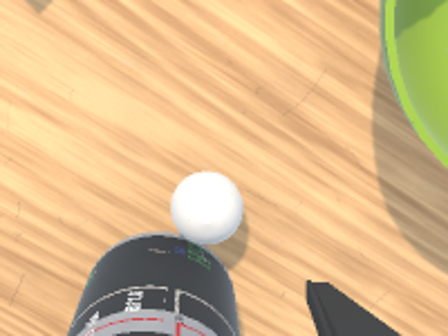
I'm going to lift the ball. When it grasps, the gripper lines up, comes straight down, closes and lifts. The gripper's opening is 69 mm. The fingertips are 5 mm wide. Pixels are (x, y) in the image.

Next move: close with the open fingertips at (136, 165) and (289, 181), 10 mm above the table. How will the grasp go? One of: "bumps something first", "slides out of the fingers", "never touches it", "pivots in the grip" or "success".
slides out of the fingers
